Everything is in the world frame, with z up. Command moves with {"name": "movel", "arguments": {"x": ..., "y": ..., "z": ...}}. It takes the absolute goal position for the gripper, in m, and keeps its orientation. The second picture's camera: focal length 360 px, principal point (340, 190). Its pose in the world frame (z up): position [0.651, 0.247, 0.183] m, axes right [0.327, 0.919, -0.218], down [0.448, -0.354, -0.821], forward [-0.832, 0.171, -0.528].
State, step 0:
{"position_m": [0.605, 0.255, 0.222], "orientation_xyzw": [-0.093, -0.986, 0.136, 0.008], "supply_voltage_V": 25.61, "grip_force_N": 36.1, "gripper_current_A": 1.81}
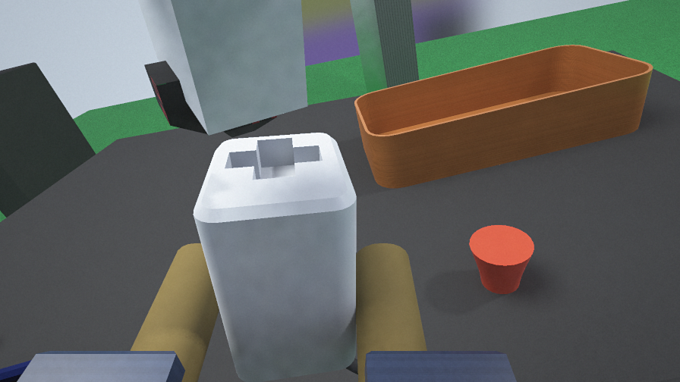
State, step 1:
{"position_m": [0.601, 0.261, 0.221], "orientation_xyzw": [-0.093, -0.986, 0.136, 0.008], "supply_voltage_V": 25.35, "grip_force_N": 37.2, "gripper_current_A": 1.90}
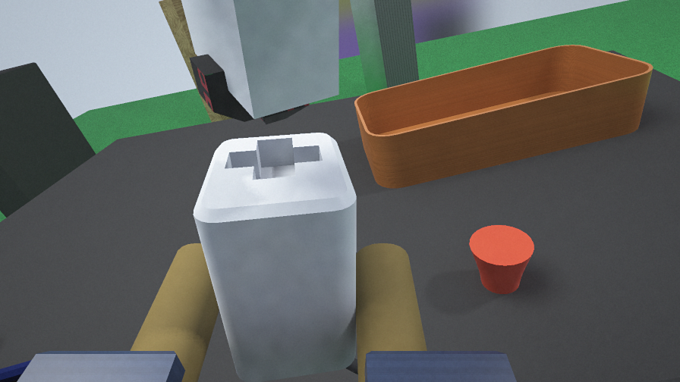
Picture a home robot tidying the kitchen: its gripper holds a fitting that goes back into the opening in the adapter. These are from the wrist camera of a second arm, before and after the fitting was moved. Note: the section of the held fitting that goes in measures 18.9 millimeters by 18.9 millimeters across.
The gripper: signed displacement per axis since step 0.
[-0.004, 0.006, -0.001]
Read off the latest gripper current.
1.90 A
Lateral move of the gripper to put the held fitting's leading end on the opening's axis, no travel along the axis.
{"name": "movel", "arguments": {"x": 0.595, "y": 0.262, "z": 0.221}}
